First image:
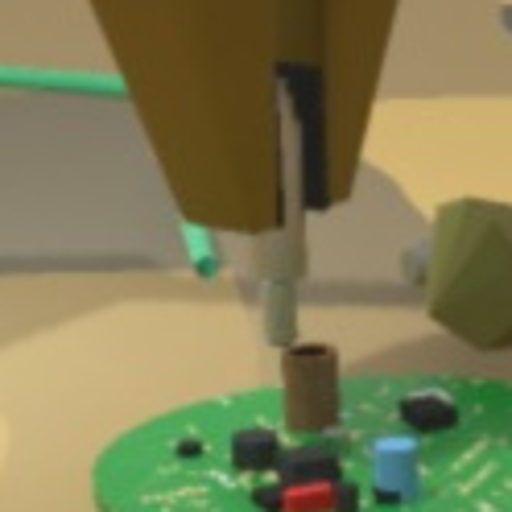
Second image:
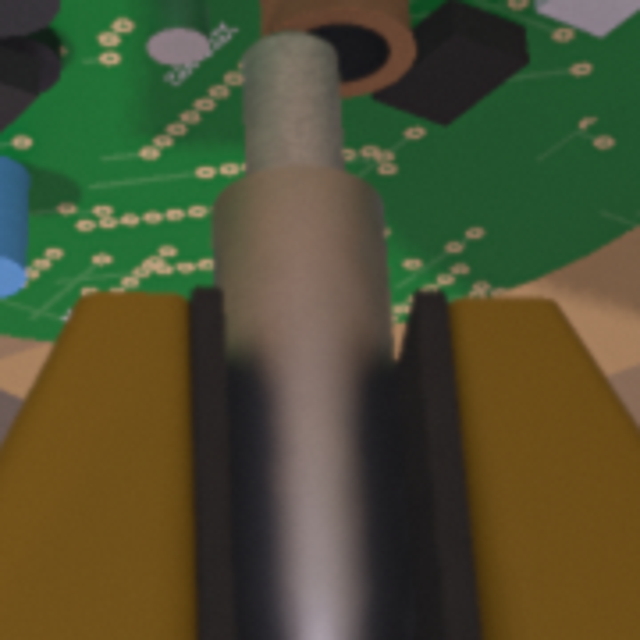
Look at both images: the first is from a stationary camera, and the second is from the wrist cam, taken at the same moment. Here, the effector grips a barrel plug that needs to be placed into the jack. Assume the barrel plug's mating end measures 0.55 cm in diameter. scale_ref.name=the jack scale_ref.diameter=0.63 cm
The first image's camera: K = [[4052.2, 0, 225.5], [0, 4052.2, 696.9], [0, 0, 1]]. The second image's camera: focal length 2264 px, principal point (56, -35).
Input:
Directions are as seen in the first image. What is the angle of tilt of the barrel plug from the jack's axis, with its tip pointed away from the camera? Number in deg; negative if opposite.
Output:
0
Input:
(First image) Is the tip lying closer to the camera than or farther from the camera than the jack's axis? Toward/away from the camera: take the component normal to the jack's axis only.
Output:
Closer
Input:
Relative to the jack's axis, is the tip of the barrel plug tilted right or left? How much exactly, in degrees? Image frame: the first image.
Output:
0°
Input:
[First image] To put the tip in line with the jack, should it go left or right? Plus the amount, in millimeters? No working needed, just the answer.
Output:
Right, 4.2 mm
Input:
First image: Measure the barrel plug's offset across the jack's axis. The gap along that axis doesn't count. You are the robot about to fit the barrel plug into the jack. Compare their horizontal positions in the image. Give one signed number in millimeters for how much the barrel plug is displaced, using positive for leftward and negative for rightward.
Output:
+4.2 mm
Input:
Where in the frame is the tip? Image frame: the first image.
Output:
(281, 343)
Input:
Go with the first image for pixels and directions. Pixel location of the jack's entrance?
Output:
(309, 351)
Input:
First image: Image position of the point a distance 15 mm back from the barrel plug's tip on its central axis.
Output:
(276, 250)
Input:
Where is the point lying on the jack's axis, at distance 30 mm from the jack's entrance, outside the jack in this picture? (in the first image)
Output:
(299, 164)
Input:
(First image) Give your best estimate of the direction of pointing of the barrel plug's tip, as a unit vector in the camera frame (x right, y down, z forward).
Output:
[0.06, 0.93, 0.37]
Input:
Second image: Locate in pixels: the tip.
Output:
(289, 49)
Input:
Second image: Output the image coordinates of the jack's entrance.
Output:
(337, 53)
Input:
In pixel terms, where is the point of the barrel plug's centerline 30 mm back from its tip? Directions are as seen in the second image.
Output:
(313, 537)
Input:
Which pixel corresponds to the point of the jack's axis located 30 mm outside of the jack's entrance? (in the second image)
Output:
(371, 527)
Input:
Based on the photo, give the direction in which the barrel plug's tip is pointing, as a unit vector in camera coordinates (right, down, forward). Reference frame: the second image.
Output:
[0.02, -0.79, 0.61]
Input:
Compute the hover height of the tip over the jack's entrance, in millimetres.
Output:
1.8 mm
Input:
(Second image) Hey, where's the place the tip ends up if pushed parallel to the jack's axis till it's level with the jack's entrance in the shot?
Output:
(287, 24)
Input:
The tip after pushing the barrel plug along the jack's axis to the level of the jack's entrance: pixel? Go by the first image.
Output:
(282, 354)
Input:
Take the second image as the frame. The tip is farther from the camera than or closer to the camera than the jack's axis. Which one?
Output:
Closer
